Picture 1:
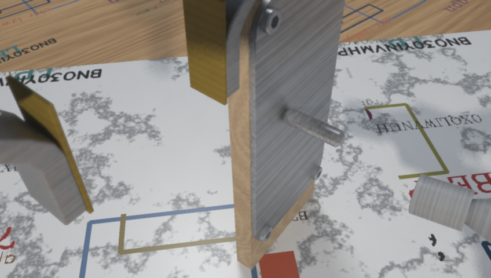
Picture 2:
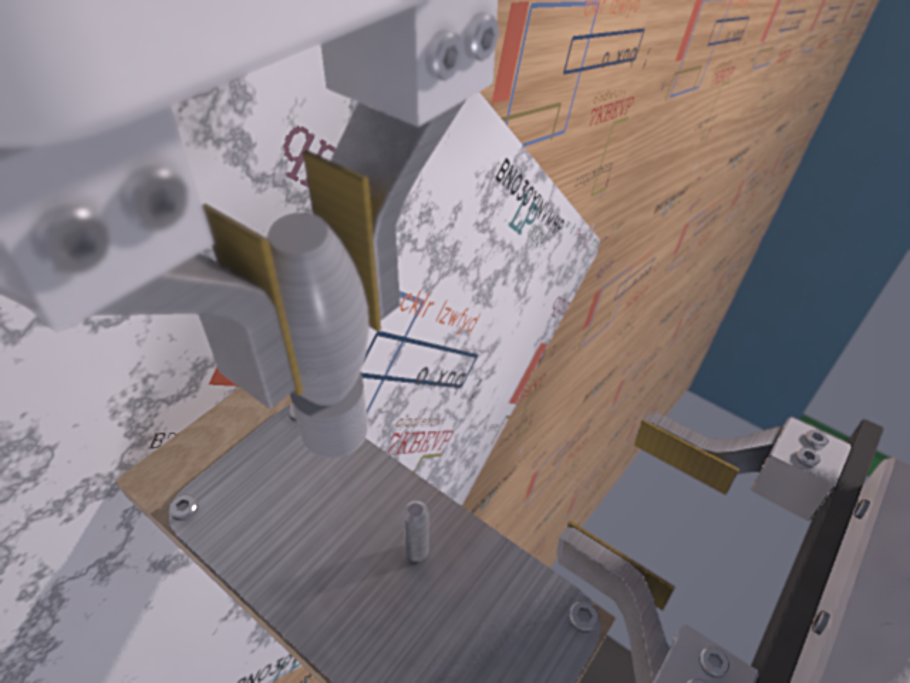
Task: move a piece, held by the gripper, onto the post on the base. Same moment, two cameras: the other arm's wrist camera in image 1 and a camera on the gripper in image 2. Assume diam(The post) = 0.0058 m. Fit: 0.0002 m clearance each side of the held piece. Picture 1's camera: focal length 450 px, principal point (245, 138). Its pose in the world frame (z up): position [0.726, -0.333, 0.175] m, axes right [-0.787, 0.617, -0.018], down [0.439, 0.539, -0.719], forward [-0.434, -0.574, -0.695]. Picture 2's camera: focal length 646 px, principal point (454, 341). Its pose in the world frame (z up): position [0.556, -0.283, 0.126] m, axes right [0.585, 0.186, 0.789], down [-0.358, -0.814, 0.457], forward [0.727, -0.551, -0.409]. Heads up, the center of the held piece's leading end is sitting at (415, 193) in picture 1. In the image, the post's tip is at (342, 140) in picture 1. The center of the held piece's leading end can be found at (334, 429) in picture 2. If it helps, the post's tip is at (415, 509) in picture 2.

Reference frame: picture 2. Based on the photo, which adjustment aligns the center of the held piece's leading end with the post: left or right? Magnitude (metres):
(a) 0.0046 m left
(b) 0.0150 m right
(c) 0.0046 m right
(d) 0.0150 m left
b
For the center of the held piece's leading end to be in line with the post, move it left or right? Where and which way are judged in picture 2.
right
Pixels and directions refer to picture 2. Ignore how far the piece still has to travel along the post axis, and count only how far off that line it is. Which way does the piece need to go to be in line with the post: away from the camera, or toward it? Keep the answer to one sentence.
It needs to go toward the camera.
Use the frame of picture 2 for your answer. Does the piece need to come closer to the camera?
Yes.
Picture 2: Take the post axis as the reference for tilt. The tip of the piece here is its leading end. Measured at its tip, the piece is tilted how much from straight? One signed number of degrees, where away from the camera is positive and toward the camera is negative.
+8°
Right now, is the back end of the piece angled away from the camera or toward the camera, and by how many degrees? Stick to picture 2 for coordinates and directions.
Toward the camera, 8 degrees
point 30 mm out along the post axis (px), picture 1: (438, 184)
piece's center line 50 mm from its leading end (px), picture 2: (302, 252)
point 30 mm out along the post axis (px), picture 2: (412, 429)
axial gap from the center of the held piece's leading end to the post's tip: 0.0244 m
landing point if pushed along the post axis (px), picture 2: (346, 493)
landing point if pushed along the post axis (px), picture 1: (346, 160)
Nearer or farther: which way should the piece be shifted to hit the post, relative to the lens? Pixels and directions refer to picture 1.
Nearer
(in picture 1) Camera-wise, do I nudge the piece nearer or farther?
nearer
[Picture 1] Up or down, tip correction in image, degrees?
Up 8°
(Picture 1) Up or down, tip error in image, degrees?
Down 8°
